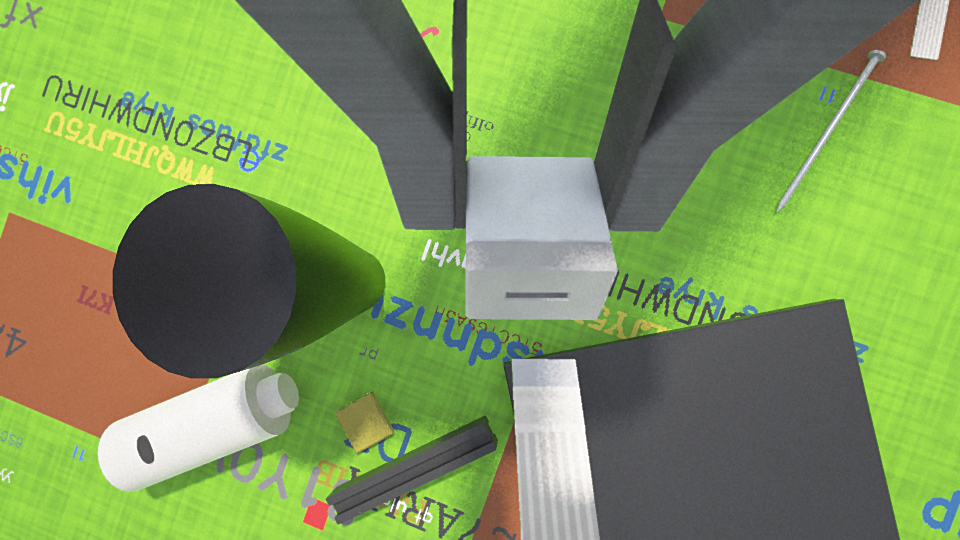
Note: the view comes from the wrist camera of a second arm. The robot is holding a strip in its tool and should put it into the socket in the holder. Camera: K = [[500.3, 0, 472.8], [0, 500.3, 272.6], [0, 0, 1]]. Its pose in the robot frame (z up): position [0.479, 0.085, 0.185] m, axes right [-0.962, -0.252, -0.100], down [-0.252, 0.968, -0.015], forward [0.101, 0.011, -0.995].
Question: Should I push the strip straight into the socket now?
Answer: Yes. It's lined up and straight, so guide it straight in.
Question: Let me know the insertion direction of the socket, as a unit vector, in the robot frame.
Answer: [0.26, -0.76, -0.59]
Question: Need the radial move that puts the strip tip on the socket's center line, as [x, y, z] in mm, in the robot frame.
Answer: [0.0, 0.0, 0.0]
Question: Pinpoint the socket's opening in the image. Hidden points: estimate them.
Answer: (537, 296)
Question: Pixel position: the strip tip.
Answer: (543, 360)
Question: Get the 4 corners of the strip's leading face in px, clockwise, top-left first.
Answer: (512, 359), (575, 359), (574, 362), (511, 362)
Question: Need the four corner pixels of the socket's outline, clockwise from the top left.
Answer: (506, 293), (569, 293), (567, 299), (505, 299)
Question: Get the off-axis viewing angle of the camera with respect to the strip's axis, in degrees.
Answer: 63
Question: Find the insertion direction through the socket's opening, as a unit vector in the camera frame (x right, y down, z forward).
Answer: [0.00, -0.80, 0.60]
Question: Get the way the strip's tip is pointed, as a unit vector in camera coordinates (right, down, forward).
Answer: [0.00, -0.80, 0.61]
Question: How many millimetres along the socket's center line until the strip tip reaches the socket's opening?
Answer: 11 mm
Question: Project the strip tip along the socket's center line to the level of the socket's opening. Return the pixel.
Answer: (537, 296)
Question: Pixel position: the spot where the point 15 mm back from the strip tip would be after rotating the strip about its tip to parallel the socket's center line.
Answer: (554, 474)
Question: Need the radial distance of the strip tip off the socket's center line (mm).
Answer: 0
